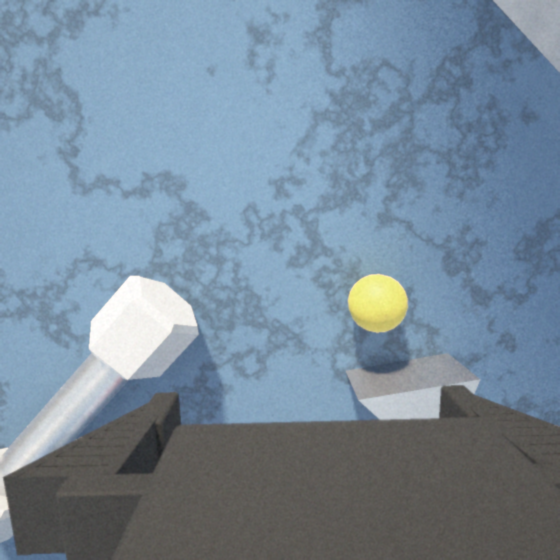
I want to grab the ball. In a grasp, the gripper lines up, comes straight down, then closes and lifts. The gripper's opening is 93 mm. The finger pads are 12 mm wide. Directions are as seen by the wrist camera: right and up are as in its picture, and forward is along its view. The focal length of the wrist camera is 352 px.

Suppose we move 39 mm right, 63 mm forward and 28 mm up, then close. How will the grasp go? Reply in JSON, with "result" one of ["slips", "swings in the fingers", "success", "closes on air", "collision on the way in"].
{"result": "success"}
